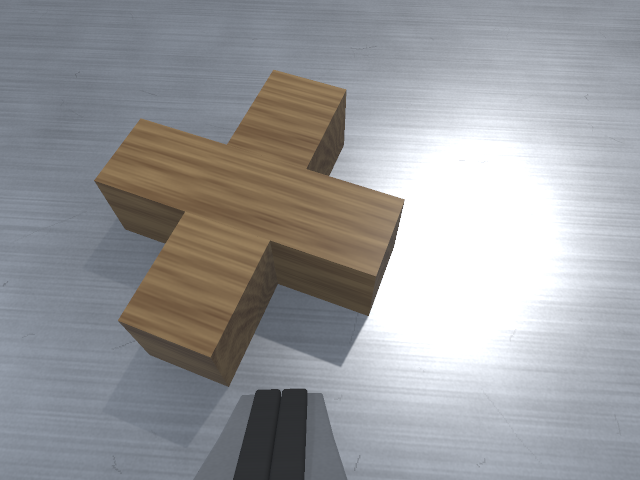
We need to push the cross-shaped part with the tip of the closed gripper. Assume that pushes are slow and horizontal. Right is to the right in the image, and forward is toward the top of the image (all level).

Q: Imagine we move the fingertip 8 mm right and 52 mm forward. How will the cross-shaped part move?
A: It slides, and turns counterclockwise by about 20° (seen from above).
